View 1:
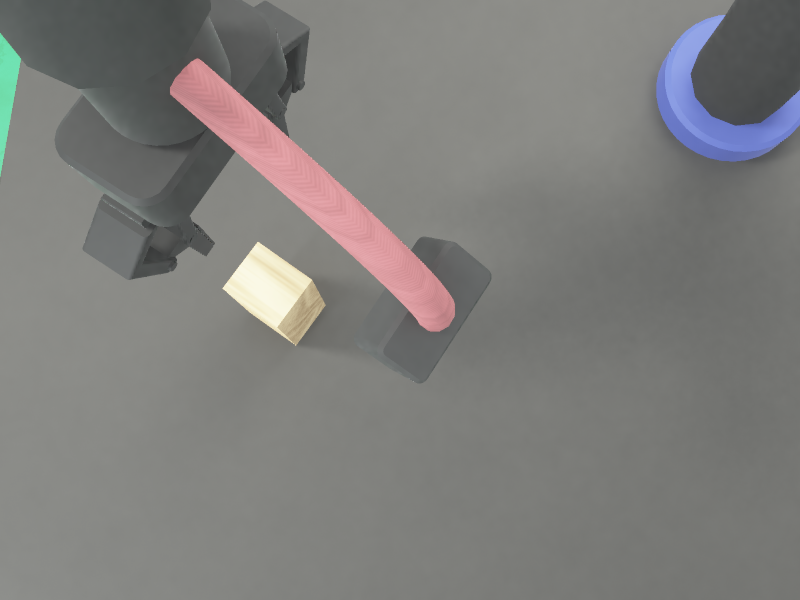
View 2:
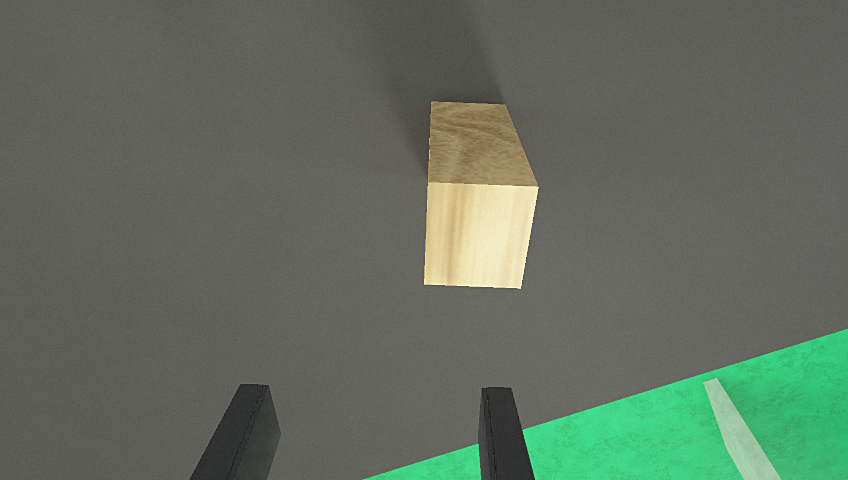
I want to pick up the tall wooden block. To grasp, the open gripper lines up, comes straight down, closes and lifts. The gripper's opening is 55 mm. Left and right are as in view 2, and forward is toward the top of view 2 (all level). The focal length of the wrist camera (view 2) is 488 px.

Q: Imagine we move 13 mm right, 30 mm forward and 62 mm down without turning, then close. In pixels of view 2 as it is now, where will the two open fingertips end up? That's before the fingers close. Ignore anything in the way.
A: [348, 204] and [508, 204]

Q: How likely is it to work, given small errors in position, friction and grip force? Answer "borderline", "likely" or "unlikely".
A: unlikely

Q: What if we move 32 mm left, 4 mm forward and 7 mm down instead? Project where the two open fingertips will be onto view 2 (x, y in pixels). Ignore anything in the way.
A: [166, 378] and [363, 380]

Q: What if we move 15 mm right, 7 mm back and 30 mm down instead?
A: [350, 349] and [518, 351]
